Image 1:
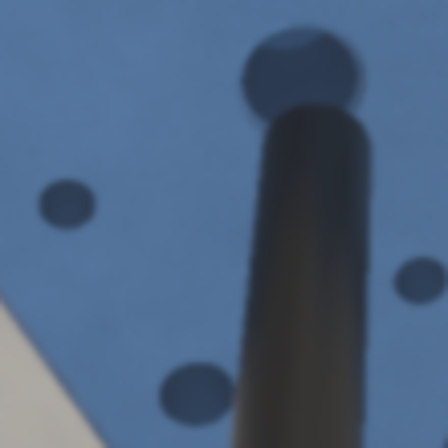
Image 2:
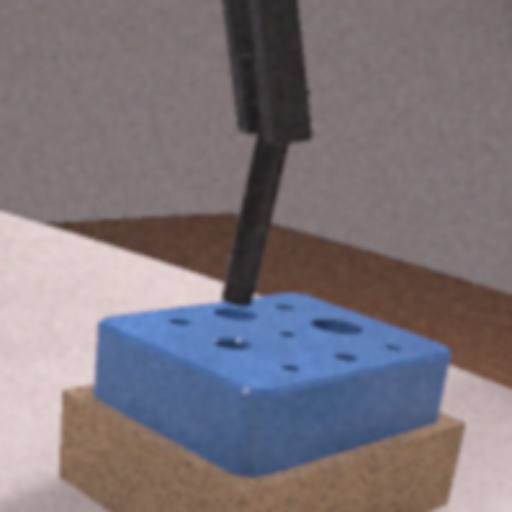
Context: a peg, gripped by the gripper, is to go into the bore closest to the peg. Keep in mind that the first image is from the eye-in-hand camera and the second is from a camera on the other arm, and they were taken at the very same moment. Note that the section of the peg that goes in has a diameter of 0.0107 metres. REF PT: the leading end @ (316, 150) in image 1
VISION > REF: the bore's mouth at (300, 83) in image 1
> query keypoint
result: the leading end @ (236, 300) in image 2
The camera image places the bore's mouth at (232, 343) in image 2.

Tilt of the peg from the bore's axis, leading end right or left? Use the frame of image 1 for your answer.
right
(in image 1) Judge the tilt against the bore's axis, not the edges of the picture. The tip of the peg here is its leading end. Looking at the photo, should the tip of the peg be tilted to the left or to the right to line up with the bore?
To the left.
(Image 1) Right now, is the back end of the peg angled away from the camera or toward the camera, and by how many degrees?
Away from the camera, 3 degrees
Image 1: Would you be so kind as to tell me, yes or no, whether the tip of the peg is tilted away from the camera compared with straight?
No
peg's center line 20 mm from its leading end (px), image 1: (308, 272)
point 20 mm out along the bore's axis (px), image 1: (318, 178)
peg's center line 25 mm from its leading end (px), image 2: (252, 229)
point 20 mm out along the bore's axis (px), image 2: (238, 285)
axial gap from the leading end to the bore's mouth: 14.8 mm
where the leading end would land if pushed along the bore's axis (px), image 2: (231, 343)
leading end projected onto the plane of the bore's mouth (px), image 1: (303, 82)
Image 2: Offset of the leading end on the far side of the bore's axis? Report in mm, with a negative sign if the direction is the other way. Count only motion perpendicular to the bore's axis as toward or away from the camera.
0.3
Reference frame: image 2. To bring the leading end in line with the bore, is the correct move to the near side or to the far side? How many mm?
near side, 0.3 mm
